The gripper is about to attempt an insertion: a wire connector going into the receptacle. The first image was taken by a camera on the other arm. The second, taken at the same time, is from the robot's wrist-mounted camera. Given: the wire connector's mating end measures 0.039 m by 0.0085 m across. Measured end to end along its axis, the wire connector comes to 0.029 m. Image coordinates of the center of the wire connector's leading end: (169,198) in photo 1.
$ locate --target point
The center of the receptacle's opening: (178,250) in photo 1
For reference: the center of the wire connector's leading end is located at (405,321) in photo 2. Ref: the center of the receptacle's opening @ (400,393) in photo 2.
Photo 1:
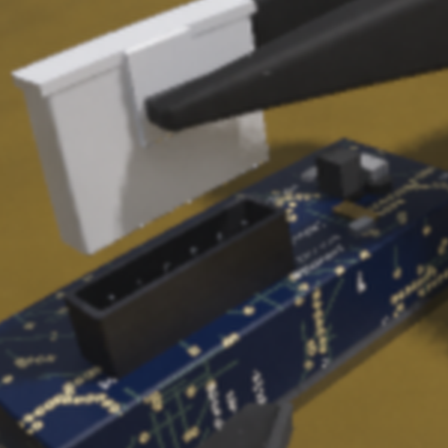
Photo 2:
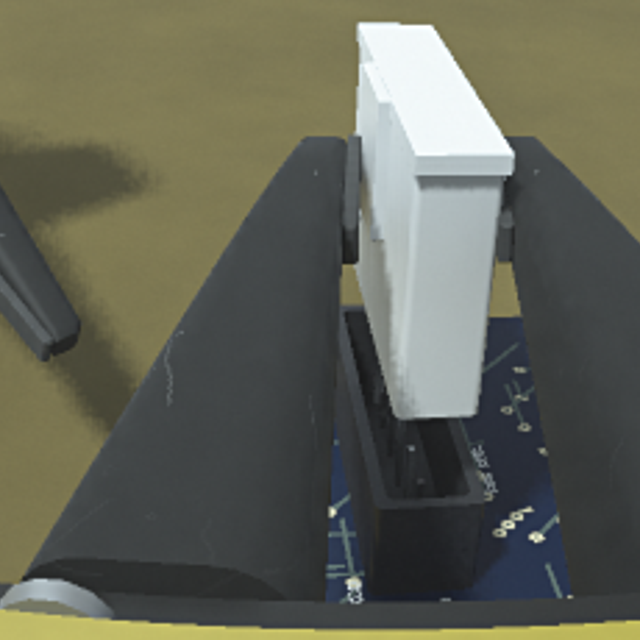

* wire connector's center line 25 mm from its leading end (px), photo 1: (142,59)
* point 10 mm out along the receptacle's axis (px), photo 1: (168,200)
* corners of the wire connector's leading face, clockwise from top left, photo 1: (60,241), (239,149), (270,160), (87,257)
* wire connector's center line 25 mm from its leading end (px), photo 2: (421,118)
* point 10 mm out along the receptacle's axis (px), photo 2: (406,322)
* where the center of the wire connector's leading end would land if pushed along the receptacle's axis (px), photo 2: (398,393)
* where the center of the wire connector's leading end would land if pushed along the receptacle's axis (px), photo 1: (179,250)

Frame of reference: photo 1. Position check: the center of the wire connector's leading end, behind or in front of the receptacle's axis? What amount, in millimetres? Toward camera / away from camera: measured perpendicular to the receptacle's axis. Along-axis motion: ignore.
in front, 0.1 mm

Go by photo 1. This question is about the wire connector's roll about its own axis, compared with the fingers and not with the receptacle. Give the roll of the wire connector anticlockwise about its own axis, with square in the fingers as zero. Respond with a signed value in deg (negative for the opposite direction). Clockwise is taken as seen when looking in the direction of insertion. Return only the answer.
8

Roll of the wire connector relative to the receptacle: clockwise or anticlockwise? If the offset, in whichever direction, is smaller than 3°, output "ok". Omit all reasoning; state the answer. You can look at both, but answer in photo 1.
ok

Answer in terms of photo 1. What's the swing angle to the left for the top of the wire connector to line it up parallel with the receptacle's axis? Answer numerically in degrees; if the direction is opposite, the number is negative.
0
